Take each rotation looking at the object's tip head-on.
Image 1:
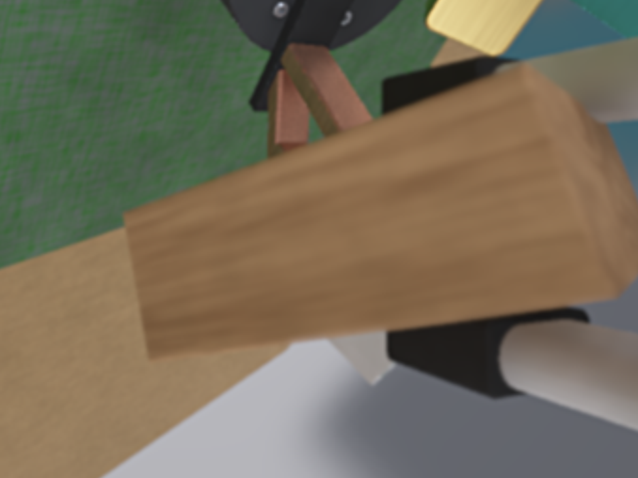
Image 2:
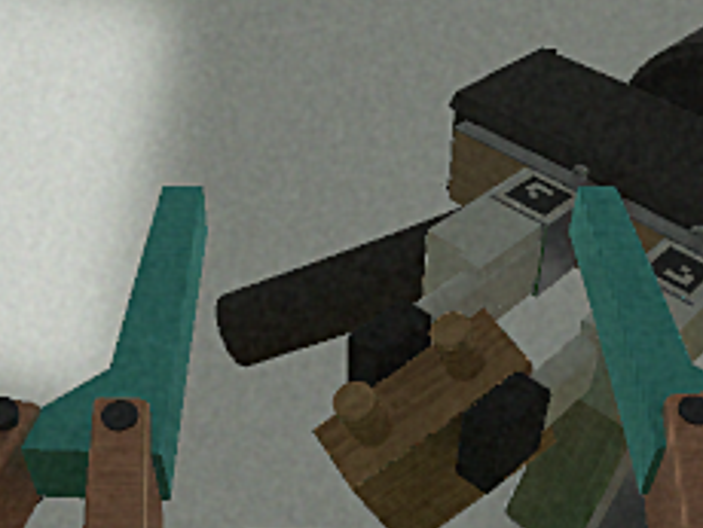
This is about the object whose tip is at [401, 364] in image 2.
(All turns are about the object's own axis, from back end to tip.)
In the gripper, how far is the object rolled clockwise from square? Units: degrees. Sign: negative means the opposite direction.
16

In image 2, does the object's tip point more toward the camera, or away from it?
Toward
